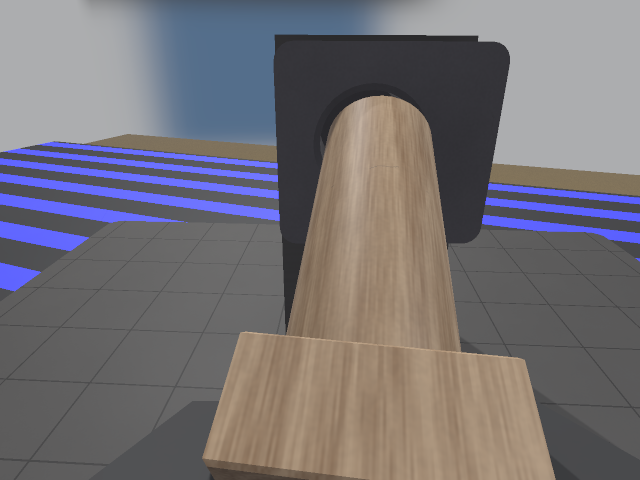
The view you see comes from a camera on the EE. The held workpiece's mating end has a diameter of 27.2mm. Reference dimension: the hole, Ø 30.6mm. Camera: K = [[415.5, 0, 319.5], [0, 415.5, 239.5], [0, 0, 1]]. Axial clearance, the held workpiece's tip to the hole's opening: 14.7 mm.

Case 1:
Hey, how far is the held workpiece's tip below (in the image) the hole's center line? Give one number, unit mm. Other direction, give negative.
-3
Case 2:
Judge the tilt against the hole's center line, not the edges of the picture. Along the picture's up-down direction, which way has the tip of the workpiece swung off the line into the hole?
Upward
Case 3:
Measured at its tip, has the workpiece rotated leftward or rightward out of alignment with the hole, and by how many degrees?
Rightward, 7°
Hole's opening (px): [371, 144]
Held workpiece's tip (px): [378, 145]
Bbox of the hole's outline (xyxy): [320, 91, 422, 193]
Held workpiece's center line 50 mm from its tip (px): [372, 293]
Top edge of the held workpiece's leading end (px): [381, 95]
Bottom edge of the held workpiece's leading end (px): [375, 186]
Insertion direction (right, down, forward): [-0.01, -0.41, 0.91]
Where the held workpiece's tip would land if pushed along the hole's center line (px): [371, 135]
